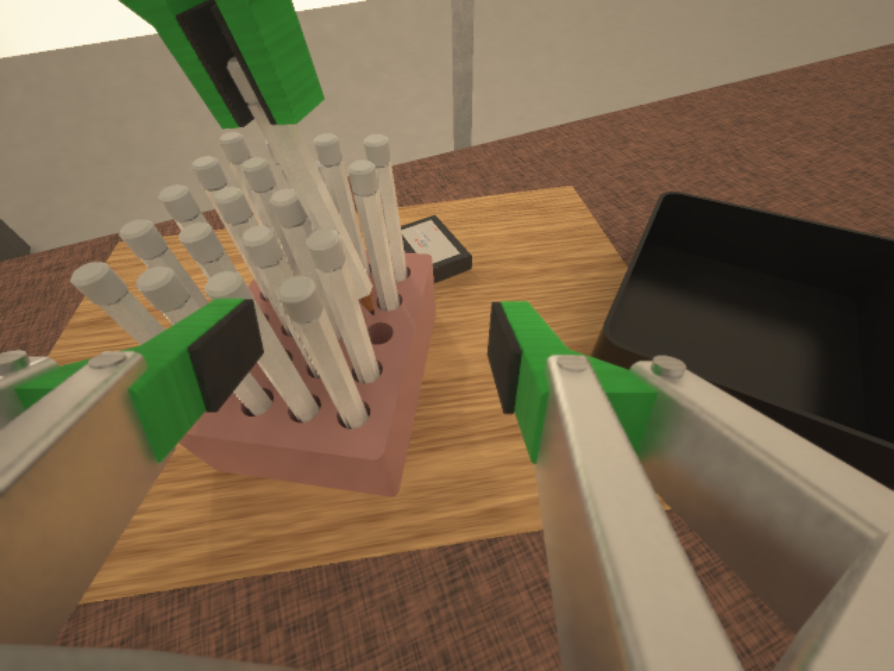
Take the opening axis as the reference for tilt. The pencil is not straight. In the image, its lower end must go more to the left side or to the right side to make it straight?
left
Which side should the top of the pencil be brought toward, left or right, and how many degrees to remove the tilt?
Right, 9°
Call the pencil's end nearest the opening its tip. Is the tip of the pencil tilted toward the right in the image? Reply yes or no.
yes
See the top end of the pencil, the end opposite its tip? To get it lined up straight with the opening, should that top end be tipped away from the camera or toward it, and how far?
Toward the camera, 3 degrees.
